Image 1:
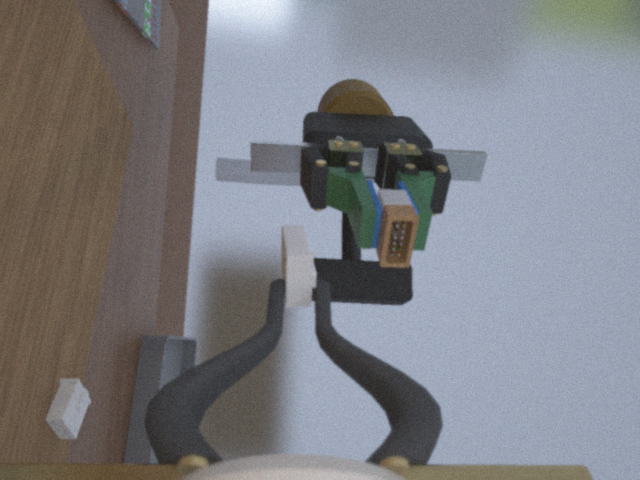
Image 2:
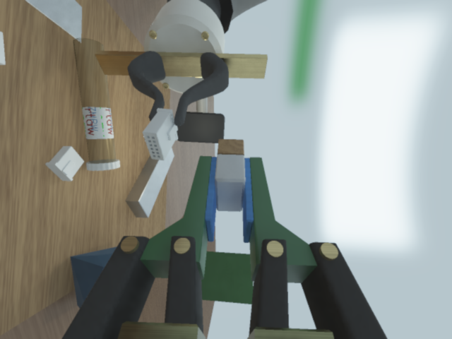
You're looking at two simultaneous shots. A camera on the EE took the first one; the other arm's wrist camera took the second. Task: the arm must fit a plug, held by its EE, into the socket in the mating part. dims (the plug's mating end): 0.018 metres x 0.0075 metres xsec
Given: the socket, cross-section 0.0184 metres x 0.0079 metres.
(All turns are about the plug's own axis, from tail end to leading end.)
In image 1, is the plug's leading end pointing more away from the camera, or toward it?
Away
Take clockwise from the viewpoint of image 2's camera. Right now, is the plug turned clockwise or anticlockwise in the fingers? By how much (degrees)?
0°
